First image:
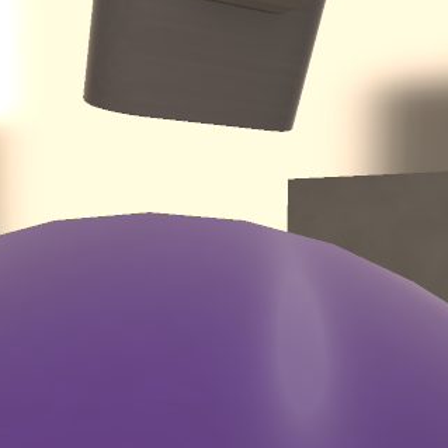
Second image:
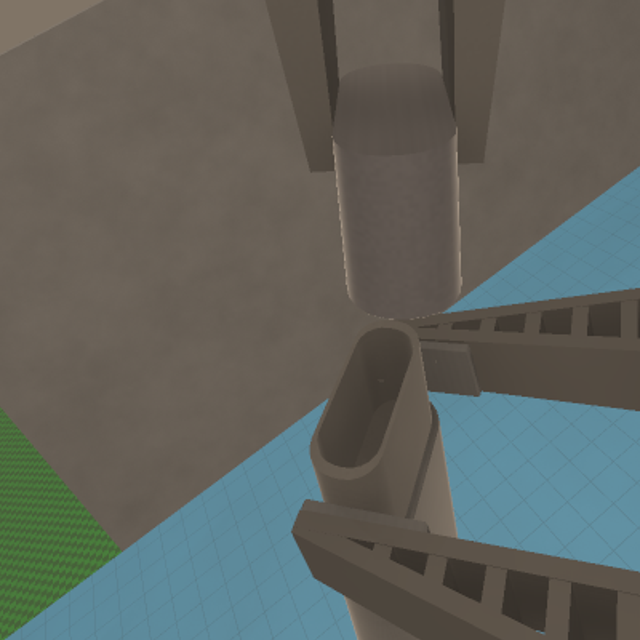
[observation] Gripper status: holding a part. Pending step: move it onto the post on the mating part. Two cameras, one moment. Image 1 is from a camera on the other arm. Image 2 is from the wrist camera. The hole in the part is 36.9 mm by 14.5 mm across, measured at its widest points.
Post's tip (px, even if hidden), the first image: (149, 251)
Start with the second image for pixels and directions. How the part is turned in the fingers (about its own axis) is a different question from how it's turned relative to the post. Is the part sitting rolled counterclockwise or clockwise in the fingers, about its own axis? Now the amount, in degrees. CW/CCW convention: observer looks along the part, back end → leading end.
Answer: 0°
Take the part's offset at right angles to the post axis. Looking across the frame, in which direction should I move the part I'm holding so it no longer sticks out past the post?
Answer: To the left.
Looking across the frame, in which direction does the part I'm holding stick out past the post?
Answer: To the right.
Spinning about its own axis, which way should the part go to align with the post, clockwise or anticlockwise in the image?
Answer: It should go clockwise.
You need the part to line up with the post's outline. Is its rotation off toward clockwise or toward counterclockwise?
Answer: It's off toward counterclockwise.
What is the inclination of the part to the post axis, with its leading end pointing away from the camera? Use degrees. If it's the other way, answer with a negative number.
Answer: -7
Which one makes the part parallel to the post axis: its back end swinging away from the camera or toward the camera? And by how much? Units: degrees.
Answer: Toward, 7°
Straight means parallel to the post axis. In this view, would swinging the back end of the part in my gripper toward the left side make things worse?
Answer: No
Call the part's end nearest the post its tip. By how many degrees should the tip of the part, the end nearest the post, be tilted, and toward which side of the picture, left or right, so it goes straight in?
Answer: 5° to the right
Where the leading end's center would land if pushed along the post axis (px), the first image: (187, 266)
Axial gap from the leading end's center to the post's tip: 31.0 mm
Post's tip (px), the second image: (367, 390)
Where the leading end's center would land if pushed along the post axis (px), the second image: (421, 365)
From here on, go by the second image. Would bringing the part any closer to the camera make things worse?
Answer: No
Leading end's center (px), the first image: (191, 114)
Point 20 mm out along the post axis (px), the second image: (351, 316)
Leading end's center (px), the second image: (401, 245)
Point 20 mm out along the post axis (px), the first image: (149, 163)
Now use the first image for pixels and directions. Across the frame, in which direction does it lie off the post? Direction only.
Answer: right
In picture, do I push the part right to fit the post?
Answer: No
